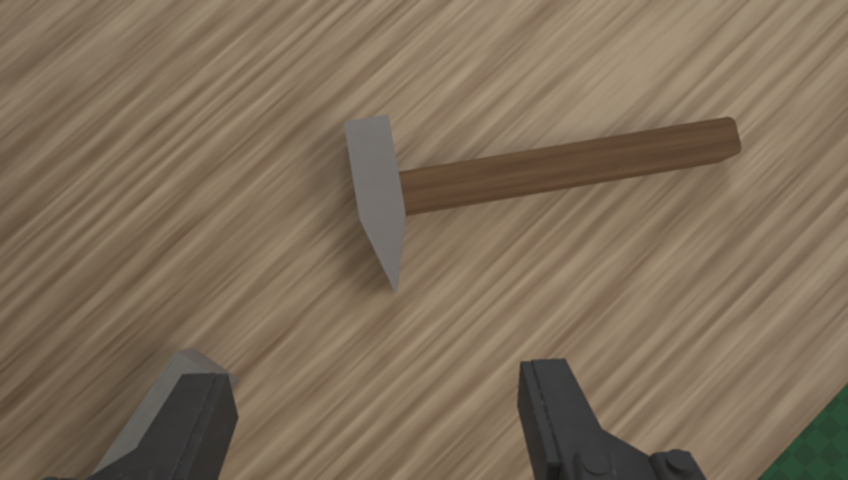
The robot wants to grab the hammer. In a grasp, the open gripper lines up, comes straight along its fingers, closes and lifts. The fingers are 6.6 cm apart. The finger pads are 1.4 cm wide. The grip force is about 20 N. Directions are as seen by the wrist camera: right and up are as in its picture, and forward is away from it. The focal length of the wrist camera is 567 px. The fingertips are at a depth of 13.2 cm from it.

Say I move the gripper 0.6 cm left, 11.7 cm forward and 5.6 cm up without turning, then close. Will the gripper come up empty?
No

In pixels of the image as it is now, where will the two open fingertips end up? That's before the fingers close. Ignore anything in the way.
(309, 194) and (460, 189)

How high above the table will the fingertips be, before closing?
1.9 cm

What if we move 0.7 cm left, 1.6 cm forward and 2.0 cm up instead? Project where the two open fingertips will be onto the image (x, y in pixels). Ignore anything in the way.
(229, 300) and (482, 290)
